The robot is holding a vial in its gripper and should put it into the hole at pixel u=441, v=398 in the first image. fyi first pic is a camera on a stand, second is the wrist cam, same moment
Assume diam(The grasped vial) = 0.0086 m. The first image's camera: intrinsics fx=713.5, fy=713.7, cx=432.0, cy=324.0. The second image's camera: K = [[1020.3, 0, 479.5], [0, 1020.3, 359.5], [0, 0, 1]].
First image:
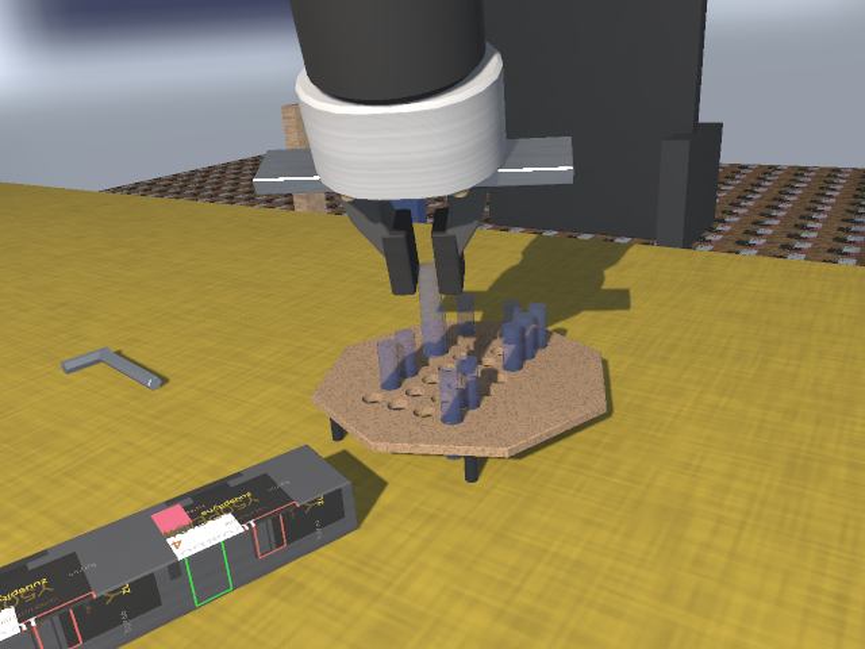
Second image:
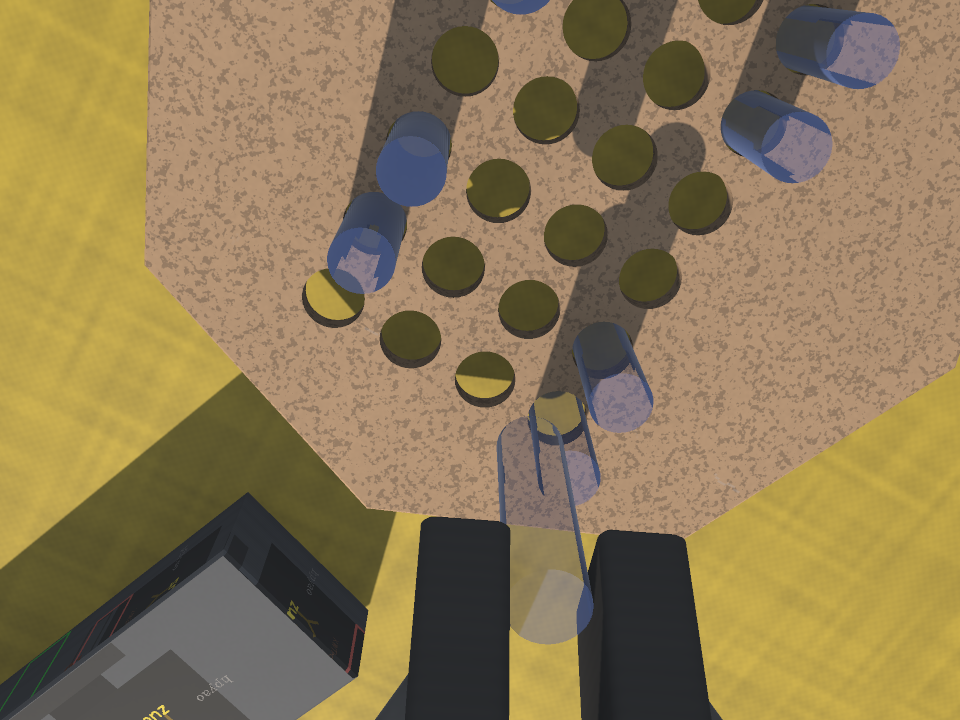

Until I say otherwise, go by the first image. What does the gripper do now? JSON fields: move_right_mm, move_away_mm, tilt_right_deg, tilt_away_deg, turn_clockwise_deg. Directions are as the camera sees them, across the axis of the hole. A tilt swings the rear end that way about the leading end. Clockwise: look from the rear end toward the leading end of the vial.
{"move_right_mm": 1.8, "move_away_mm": 10.0, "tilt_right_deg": 0, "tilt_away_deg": 0, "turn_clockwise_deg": 0}

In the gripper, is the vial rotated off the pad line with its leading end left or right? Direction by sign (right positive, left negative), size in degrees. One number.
0
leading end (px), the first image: x=434, y=354
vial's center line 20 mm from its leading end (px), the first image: x=431, y=305
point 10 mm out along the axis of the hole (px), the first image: x=440, y=376
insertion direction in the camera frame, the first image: [0.06, 0.93, 0.37]
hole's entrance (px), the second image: x=529, y=309
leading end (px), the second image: x=529, y=443
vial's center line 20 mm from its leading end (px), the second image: x=538, y=522
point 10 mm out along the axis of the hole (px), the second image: x=533, y=332
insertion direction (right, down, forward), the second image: [-0.01, -0.36, 0.93]
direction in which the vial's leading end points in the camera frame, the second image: [-0.01, -0.36, 0.93]
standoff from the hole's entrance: 24.5 mm
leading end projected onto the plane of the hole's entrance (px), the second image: x=520, y=372
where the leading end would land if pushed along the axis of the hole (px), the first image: x=438, y=409
